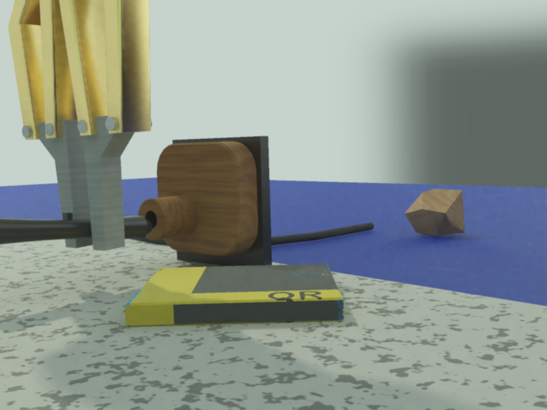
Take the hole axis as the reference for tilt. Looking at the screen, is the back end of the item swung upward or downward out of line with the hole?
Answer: upward
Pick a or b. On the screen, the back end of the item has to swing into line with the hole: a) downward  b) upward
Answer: a
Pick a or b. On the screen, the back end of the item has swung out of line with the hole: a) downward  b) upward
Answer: b
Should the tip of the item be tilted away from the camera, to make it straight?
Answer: Yes
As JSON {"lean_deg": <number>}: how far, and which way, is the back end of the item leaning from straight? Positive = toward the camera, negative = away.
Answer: {"lean_deg": -2}
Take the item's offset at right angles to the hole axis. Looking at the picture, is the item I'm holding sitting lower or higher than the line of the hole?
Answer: lower
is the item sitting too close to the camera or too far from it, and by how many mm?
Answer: too close to the camera, 5.0 mm
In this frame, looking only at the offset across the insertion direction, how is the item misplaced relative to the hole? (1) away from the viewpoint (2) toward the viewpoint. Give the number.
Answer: 2
